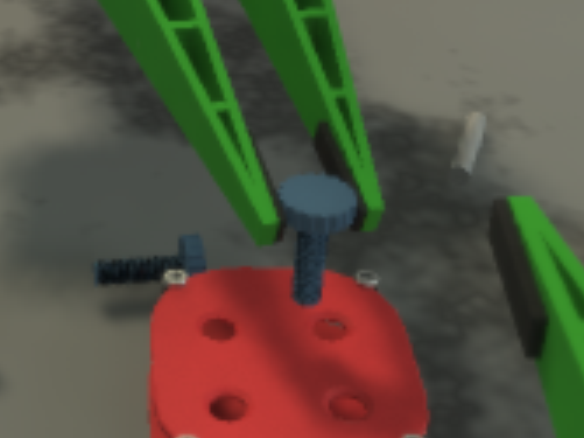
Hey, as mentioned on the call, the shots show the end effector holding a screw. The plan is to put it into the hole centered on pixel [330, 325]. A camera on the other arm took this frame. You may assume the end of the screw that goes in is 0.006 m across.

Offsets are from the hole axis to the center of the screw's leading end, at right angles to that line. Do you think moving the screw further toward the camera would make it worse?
Yes
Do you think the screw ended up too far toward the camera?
Yes
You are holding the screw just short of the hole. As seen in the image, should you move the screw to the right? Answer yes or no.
Yes
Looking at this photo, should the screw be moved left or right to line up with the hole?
It should be moved right.
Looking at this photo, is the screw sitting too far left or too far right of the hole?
It's sitting too far left.
